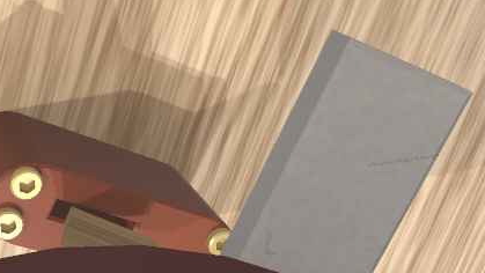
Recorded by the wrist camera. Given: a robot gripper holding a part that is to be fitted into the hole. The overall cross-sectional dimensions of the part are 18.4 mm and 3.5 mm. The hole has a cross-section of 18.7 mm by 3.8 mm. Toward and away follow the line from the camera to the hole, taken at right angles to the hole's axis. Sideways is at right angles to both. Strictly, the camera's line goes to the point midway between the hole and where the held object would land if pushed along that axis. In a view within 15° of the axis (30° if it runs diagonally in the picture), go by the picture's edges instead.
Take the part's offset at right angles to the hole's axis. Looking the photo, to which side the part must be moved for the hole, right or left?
Left
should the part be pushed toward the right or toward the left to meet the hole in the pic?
toward the left
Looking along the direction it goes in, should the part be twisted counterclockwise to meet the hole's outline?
No.
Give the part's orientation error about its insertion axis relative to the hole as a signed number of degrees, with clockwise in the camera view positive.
-2°
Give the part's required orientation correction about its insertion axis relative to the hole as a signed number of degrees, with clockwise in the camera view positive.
2°
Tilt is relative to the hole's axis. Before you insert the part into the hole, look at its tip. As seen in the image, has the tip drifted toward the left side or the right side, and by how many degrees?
The right side, 12 degrees
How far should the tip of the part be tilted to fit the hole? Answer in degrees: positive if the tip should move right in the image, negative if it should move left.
-12°
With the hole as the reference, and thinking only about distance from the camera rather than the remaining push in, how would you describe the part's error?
Further from the camera than the target
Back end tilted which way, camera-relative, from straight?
Toward the camera.
